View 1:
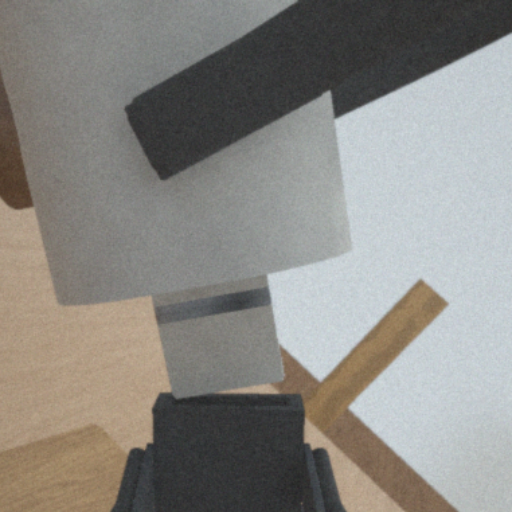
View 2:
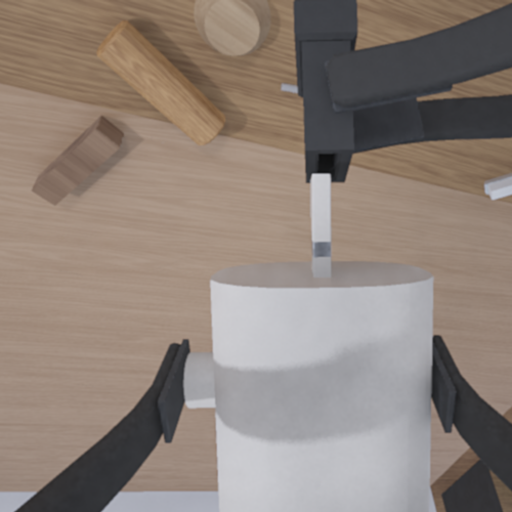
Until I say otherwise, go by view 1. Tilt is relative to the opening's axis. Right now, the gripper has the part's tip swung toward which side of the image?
Right
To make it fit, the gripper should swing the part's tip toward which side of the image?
Left
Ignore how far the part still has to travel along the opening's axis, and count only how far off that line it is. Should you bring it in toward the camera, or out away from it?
In toward the camera
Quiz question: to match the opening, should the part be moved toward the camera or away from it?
Toward it
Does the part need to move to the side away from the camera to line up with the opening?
No
